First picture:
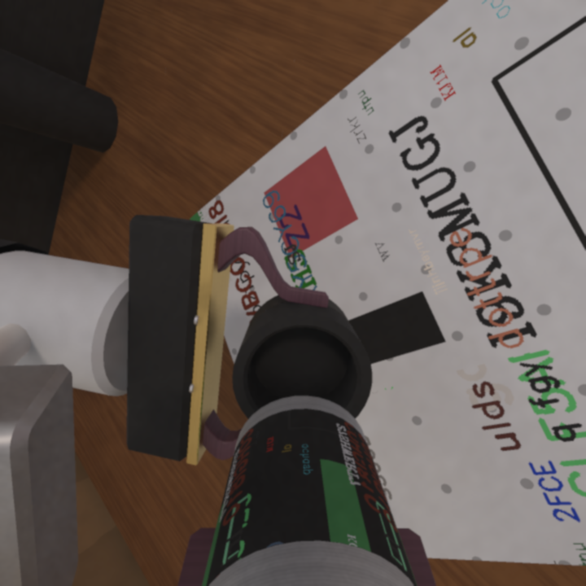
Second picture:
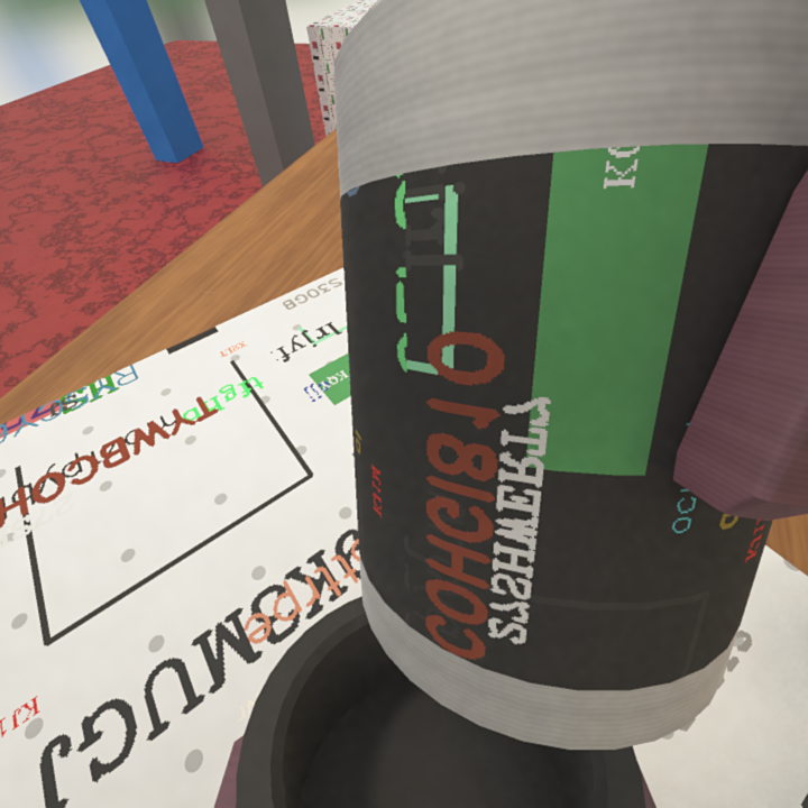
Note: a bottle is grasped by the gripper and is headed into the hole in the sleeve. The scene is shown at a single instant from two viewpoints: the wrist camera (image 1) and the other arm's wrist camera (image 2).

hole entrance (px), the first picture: (302, 381)
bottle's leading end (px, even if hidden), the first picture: (301, 450)
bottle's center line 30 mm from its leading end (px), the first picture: (305, 535)
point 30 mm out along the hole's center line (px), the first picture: (306, 427)
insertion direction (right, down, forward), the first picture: [-0.01, -0.23, 0.97]
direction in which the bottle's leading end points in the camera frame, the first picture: [-0.01, -0.23, 0.97]
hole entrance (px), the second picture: (434, 718)
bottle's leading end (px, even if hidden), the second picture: (523, 583)
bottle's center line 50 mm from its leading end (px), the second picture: (561, 191)
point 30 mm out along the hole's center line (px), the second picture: (437, 563)
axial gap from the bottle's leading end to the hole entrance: 26 mm
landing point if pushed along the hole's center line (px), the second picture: (510, 715)
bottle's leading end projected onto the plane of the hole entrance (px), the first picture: (299, 406)

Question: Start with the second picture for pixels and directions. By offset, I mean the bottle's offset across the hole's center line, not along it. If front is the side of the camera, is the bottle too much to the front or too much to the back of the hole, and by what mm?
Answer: Too much to the back, 3 mm.

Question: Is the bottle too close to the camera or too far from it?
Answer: Too far

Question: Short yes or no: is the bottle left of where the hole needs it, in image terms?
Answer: No

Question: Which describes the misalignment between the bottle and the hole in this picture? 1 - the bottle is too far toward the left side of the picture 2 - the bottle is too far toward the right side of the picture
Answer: 2

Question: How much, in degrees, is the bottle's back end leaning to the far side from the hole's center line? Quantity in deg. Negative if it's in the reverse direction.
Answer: 0

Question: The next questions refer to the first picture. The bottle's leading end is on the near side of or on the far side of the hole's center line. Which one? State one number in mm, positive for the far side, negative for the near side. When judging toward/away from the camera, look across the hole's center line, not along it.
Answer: 12

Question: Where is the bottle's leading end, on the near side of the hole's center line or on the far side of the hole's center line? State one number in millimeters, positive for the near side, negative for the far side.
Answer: -12
